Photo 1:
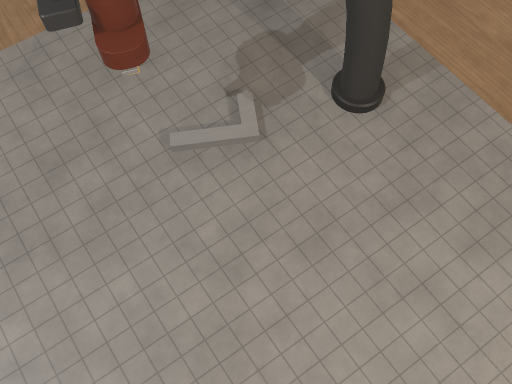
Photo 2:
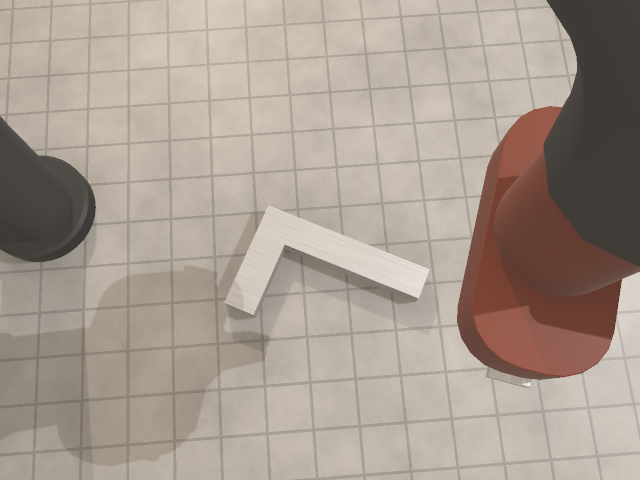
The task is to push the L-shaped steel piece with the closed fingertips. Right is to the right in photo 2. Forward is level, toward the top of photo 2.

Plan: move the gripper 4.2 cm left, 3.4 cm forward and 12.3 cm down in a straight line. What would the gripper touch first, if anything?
Nothing
